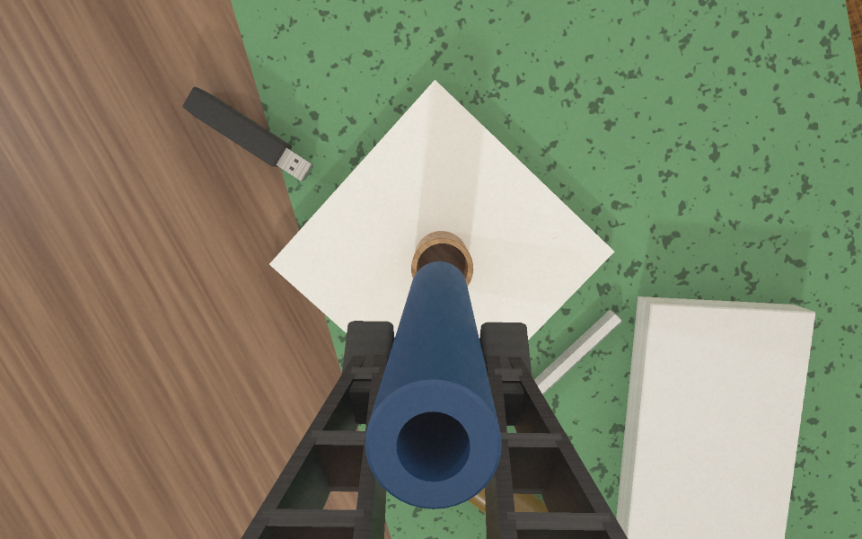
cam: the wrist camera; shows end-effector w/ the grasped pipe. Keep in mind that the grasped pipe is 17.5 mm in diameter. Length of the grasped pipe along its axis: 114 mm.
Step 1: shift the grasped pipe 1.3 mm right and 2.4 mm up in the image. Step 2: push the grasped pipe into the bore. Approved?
Yes. It's already straight, so go ahead.
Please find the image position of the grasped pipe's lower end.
[439, 289]
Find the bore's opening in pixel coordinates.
[442, 268]
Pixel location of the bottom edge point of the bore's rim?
[442, 294]
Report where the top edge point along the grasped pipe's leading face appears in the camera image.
[439, 261]
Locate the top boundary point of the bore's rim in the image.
[442, 243]
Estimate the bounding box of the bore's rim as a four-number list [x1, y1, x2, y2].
[416, 243, 467, 294]
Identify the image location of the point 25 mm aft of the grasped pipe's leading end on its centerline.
[438, 305]
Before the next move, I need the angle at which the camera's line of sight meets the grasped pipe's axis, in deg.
10
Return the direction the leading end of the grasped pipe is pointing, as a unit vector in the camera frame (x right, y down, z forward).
[0.02, -0.14, 0.99]
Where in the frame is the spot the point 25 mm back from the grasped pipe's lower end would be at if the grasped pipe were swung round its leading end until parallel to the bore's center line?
[439, 304]
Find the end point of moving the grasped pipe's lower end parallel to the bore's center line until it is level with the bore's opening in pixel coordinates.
[438, 275]
